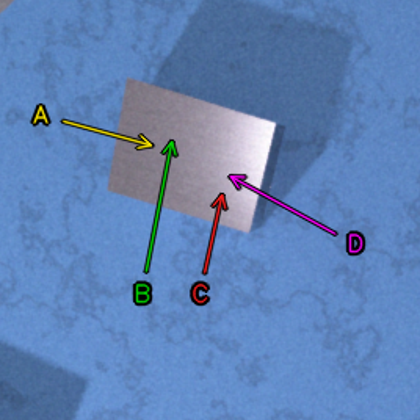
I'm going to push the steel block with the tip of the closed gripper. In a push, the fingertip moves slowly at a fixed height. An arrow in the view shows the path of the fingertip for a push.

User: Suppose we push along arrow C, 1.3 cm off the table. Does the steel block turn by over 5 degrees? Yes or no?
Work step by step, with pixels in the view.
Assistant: The push goes from (204, 272) to (222, 194).
In the view, it goes mostly up.
The center of mass is at (198, 157).
The push's line passes right of the center of mass.
Pushing up, right of the center of mass, turns it counterclockwise.
Answer: Yes
